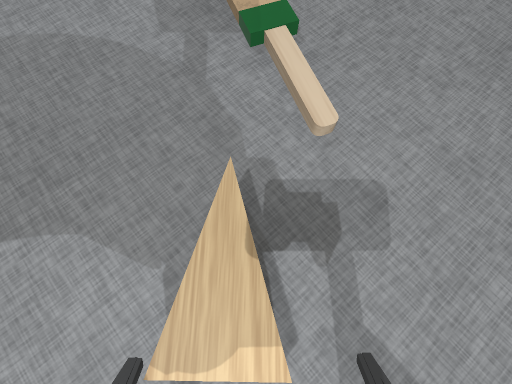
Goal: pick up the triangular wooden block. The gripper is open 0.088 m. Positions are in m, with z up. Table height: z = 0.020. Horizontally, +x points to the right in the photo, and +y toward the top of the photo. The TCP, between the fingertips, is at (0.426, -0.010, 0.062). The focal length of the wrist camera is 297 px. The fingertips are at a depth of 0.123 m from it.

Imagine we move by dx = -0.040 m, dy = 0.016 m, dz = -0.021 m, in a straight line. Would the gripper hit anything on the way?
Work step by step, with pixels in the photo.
Path of the gripper's tip: (250, 359) to (170, 316)
Height above the table: 0.042 m to 0.021 m
After 0.036 m, a finger hits the triangular wooden block at (287, 369).
Answer: Yes.

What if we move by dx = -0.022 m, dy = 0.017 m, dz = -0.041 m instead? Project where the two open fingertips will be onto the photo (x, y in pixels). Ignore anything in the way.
(131, 314) and (289, 311)

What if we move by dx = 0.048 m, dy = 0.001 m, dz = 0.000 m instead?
(259, 359) and (469, 354)

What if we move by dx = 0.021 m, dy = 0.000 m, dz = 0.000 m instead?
(194, 361) and (406, 356)
